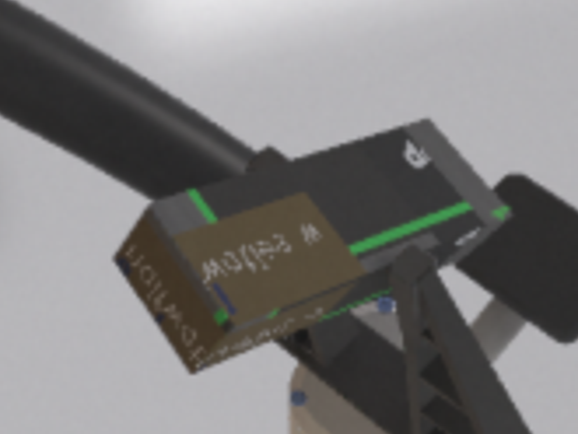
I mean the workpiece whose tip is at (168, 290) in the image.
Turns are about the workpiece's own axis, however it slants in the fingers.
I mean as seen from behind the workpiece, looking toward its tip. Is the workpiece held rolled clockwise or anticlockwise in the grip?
anticlockwise
